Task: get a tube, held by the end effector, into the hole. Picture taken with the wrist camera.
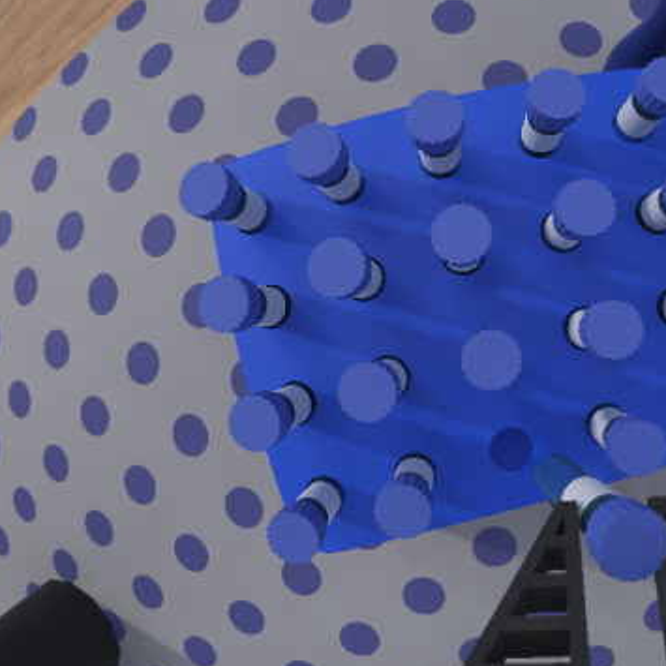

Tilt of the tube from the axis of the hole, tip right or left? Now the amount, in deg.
5.3° left
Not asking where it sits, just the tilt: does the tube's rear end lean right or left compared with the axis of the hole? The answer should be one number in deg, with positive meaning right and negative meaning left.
5.3
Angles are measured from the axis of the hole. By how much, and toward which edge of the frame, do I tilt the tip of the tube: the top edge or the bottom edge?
2.2° toward the top edge
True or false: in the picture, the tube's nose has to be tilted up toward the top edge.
True
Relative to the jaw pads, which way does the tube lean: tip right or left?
left
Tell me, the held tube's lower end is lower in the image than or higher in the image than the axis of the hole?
lower
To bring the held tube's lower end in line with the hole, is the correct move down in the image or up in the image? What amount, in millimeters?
5 mm up
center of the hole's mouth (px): (511, 449)
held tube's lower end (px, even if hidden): (553, 471)
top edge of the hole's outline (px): (511, 427)
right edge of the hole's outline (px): (533, 448)
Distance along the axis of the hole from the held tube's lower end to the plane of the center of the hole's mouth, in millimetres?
Can't tell exactly when looking along the axis: about 4 to 23 mm. A side view would help.
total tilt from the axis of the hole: 5.8°
